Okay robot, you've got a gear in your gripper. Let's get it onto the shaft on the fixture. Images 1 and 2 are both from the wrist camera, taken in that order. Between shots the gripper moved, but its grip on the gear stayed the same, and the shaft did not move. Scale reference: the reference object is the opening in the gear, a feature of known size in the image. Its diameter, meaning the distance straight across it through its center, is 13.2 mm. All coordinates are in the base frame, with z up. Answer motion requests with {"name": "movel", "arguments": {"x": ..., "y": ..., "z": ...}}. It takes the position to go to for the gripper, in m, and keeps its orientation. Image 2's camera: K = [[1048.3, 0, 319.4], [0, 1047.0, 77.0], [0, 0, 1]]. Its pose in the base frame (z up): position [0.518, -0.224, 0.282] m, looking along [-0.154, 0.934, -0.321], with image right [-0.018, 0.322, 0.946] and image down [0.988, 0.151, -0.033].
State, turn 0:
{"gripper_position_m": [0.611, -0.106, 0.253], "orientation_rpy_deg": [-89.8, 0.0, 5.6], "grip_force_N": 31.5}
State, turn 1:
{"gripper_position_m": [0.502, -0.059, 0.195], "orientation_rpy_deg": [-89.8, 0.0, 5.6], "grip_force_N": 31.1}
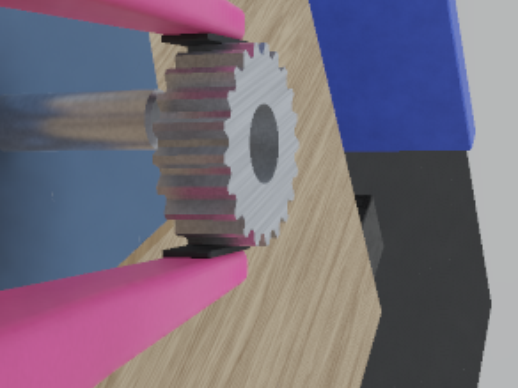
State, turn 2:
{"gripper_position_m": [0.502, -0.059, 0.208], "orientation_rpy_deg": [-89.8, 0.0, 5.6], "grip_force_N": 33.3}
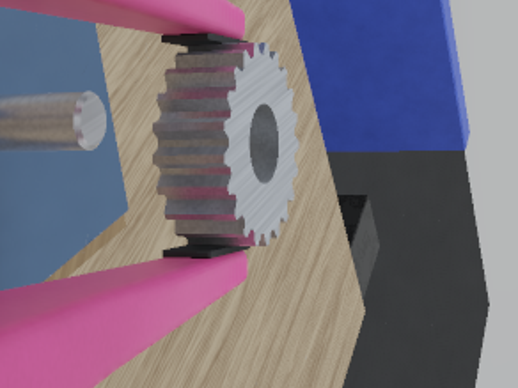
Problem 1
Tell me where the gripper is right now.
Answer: [0.502, -0.059, 0.208]
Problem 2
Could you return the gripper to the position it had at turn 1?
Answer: {"name": "movel", "arguments": {"x": 0.502, "y": -0.059, "z": 0.195}}
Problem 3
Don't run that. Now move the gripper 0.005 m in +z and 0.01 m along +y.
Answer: {"name": "movel", "arguments": {"x": 0.502, "y": -0.049, "z": 0.213}}
